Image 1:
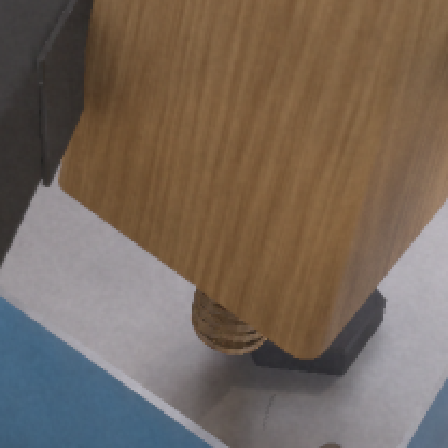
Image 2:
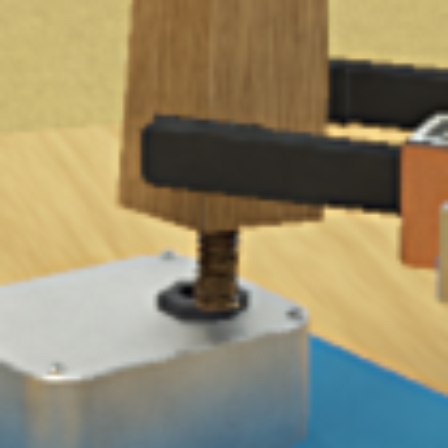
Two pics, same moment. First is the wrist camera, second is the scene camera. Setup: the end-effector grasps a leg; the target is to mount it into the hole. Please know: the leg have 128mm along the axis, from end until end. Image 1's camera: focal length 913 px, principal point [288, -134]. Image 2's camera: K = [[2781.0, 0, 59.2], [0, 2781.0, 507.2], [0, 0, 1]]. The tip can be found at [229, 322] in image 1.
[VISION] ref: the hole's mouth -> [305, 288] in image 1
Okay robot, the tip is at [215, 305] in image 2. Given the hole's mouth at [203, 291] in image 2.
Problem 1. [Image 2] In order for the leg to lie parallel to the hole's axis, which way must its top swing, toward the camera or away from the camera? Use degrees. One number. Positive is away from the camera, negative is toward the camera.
-6
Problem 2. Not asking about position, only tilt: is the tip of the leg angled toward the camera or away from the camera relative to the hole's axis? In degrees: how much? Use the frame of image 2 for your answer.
6 degrees toward
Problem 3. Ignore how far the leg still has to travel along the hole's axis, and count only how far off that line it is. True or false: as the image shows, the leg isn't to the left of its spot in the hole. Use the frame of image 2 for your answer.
True
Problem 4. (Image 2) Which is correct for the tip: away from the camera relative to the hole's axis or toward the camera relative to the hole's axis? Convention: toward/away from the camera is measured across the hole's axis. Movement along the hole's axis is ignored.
Toward
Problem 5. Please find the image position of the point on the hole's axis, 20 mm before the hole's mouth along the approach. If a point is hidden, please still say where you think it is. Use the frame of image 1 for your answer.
[321, 158]
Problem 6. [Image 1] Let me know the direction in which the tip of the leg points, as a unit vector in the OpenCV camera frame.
[-0.21, 0.92, 0.33]
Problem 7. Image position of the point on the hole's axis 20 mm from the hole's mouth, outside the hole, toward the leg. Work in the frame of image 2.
[202, 204]
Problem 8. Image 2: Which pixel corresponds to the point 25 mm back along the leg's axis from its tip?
[220, 191]
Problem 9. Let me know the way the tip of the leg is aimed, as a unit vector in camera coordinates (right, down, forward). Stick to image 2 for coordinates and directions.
[-0.03, 0.96, 0.30]
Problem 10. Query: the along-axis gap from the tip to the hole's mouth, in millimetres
0.7
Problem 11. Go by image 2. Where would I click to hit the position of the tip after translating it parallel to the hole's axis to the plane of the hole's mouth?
[215, 308]
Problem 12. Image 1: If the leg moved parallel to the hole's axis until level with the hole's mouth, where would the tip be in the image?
[229, 326]
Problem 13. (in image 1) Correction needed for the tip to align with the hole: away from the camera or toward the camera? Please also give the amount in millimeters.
7.4 mm away
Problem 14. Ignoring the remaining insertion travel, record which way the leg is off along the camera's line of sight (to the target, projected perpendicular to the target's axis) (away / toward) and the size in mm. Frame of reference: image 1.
Toward, 7.4 mm
